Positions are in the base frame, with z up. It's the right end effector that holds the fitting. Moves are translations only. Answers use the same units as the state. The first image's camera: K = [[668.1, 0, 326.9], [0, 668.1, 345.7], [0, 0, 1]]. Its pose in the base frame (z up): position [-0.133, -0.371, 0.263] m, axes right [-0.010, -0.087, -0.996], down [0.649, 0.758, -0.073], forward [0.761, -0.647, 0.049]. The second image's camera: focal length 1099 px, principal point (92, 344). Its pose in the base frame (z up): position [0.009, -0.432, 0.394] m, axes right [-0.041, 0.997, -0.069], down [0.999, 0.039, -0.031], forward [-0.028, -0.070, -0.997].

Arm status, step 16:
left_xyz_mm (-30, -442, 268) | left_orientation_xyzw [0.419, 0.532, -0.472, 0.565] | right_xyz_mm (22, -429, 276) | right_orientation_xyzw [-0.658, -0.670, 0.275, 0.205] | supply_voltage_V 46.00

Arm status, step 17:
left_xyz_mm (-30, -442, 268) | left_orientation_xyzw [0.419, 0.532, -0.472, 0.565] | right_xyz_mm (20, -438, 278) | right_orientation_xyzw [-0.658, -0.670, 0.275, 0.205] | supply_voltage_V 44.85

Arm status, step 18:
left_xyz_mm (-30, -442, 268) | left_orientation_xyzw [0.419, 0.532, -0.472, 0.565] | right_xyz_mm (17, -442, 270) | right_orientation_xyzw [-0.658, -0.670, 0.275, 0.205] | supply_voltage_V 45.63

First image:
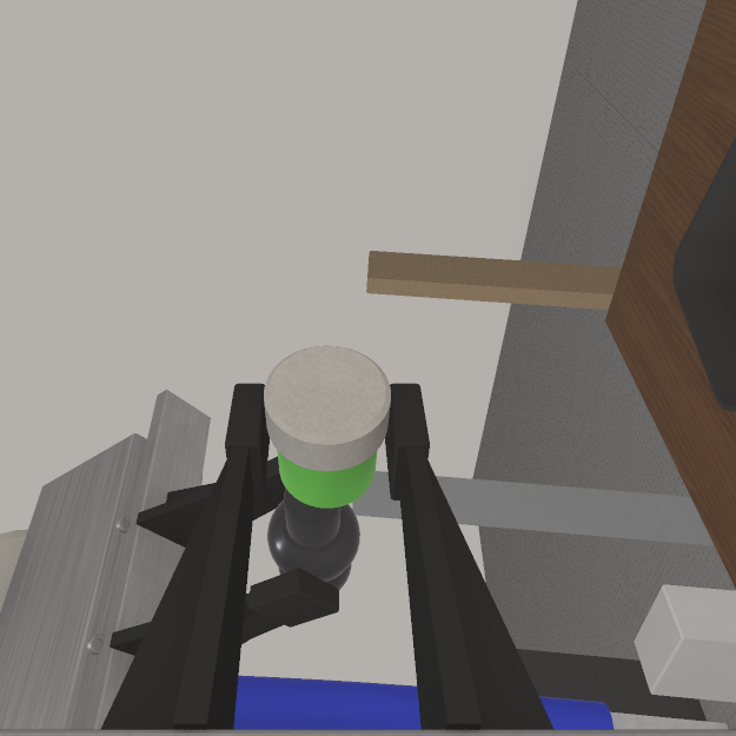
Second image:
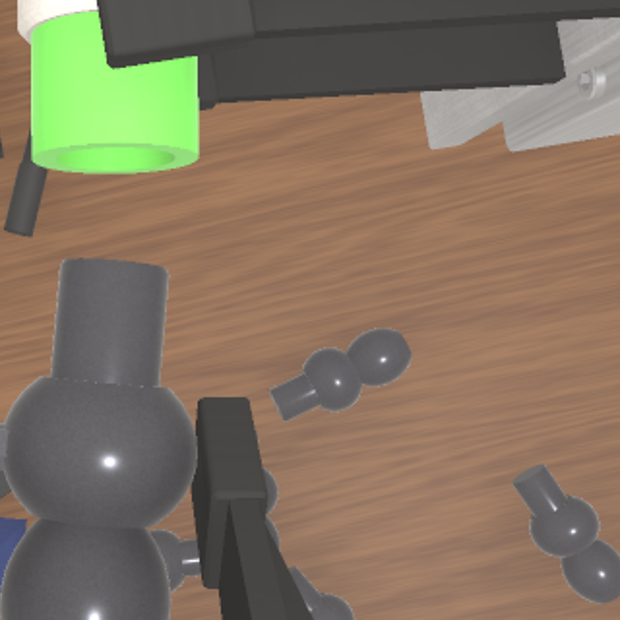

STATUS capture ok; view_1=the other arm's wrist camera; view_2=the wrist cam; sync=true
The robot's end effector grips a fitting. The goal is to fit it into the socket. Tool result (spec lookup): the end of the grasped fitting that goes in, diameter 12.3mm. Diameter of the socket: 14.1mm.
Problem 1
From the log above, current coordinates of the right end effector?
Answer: (17, -442, 270)
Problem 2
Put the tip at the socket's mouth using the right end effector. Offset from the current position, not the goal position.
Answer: (-13, -1, -3)
